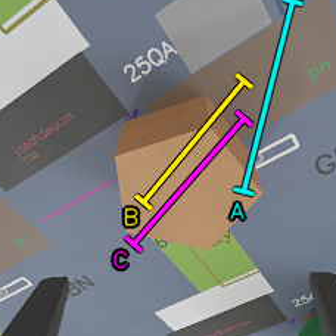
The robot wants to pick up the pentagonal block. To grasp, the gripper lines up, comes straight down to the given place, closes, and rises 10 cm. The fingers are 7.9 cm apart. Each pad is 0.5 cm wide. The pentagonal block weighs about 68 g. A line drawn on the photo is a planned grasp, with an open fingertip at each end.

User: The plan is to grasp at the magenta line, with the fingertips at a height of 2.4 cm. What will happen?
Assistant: It's held firmly, and lifts cleanly.
